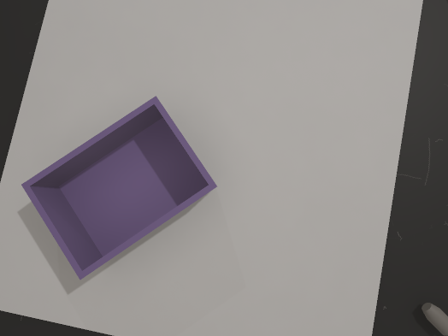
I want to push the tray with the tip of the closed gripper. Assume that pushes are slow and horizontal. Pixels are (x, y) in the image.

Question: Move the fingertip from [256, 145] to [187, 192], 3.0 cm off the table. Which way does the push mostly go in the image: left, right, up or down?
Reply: left

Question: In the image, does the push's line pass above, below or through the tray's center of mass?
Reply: Below it

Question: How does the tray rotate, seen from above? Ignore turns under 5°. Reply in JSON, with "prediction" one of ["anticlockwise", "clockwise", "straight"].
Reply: {"prediction": "clockwise"}
